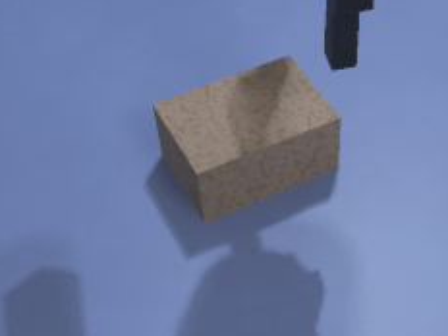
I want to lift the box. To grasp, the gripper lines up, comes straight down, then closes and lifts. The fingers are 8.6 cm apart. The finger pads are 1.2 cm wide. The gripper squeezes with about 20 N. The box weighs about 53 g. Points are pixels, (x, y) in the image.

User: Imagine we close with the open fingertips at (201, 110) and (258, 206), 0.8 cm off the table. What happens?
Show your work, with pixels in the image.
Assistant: Way in: clear.
The fingers overlap it by 3.3 cm from their tips.
Width at the pads: 6.0 cm
Once gripped, the pads press on it head-on.
Weight: about 53 g
Center of mass: (247, 137), 1.2 cm horizontally from the middle of where it's gripped
The pads can hold that.
Answer: It's held firmly, and lifts cleanly.
